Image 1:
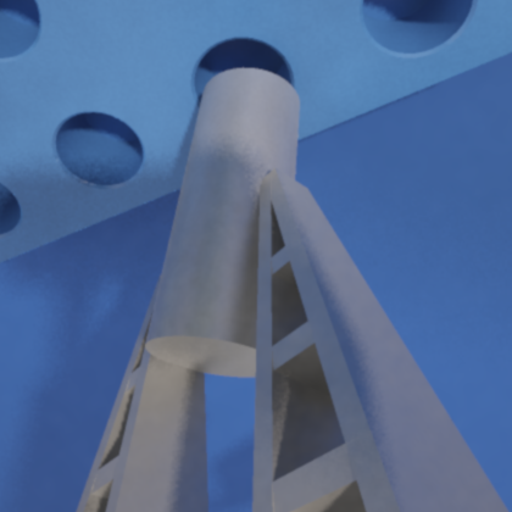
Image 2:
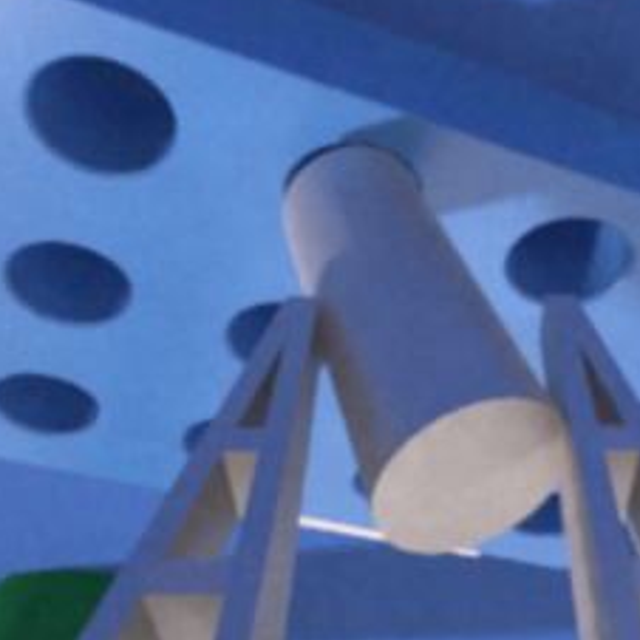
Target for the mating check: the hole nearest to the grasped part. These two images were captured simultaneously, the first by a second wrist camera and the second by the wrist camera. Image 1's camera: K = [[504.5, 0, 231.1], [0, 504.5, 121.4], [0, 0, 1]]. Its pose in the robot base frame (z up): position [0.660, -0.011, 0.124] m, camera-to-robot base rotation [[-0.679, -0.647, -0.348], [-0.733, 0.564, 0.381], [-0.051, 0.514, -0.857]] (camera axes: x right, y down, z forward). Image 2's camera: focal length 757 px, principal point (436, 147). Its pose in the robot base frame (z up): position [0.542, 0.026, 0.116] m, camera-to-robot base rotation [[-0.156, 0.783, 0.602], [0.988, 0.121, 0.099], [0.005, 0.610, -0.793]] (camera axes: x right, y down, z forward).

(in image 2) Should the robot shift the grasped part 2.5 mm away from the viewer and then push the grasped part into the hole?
No. Tilt the grasped part's rear end 17 degrees to the left and 12 degrees away from the viewer, pivoting on its tip. Then make that move, and slide it straight in.
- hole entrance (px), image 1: (242, 85)
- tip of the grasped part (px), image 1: (250, 102)
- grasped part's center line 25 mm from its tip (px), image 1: (236, 203)
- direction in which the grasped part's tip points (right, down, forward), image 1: [0.13, -0.77, 0.62]
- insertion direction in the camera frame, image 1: [0.05, -0.51, 0.86]
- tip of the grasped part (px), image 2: (350, 206)
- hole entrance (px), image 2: (354, 198)
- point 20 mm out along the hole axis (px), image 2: (342, 291)
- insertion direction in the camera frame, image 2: [-0.01, -0.61, 0.79]
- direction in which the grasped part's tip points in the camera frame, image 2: [-0.33, -0.45, 0.83]
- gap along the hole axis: 4.8 mm
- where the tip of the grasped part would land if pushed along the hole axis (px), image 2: (353, 186)
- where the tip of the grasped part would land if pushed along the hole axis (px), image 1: (251, 92)

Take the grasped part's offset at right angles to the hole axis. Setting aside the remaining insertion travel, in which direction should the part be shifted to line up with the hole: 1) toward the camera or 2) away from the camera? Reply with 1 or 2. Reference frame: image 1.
1
